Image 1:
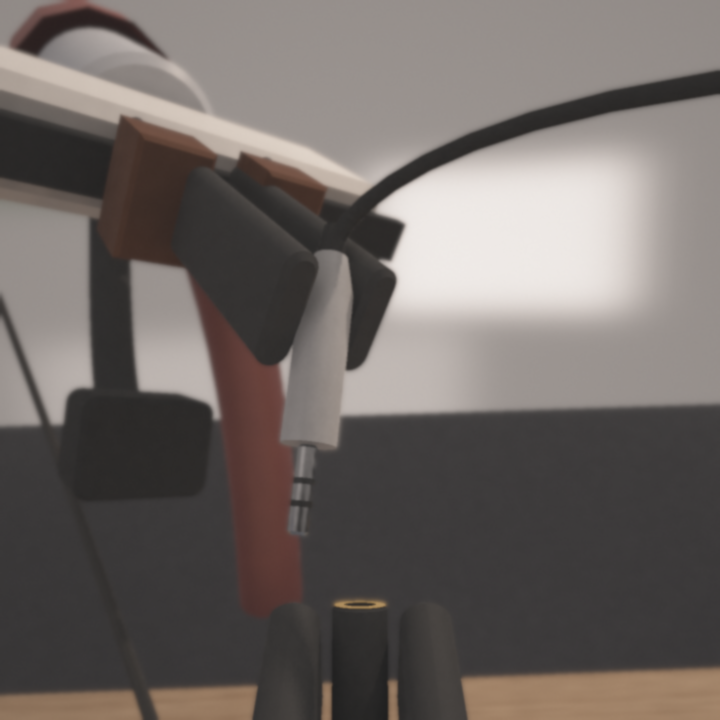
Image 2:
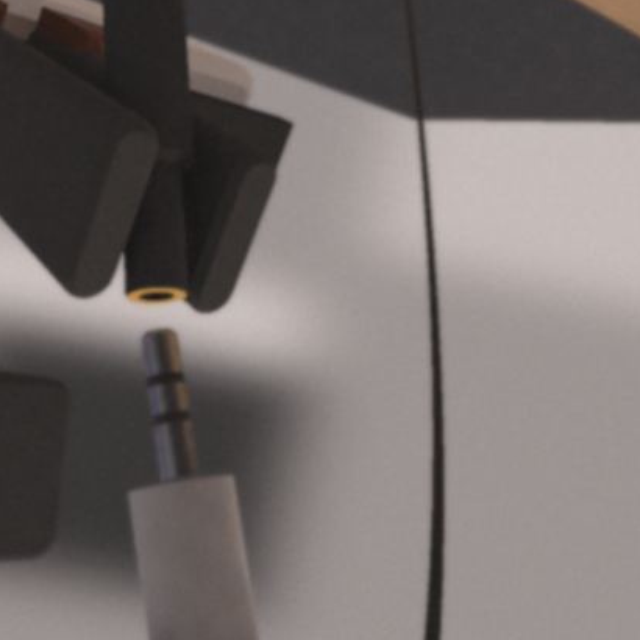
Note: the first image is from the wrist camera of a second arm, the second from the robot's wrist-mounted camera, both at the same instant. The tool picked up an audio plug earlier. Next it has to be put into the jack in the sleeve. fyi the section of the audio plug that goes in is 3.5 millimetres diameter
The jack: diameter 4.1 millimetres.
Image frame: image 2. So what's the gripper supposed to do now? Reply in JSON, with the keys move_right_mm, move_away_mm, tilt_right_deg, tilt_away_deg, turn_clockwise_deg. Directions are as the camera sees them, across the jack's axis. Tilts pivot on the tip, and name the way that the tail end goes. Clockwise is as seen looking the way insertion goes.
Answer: {"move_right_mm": 0.0, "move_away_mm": 17.2, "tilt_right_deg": -6, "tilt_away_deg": -1, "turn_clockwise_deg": 0}

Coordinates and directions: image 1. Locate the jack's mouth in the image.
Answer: (359, 604)

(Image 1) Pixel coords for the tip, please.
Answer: (297, 535)

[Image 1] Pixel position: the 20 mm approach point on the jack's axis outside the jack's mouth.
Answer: (359, 447)

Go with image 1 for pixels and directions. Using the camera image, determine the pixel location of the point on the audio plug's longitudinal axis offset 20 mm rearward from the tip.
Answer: (312, 408)

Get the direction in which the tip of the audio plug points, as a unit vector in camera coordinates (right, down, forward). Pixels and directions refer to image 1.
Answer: [-0.09, 0.95, -0.29]

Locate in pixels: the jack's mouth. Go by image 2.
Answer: (156, 296)

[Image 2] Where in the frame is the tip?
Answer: (158, 331)

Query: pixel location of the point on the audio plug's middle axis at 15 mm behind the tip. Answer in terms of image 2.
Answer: (182, 495)

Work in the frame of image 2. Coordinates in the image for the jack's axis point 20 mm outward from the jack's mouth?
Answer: (164, 477)

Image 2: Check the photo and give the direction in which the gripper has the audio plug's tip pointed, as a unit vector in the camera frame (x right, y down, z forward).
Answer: [-0.16, -0.95, 0.25]

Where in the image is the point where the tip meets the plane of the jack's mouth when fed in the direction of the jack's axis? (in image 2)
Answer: (154, 248)

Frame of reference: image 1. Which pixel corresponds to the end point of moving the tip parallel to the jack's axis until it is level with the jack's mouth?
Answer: (296, 591)

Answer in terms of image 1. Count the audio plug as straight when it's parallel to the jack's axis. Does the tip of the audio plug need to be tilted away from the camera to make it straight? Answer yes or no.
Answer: yes

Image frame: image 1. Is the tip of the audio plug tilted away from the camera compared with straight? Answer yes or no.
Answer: no
